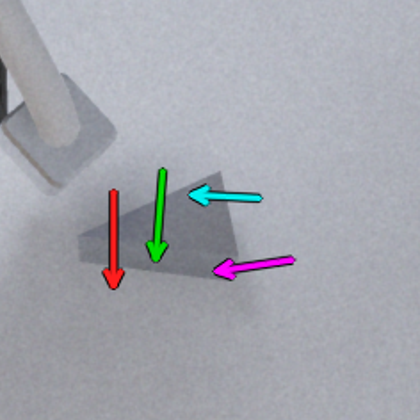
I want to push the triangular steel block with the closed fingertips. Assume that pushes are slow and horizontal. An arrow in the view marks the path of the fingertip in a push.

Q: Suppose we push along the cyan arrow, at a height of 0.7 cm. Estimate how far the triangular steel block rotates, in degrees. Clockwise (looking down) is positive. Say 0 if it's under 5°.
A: -41
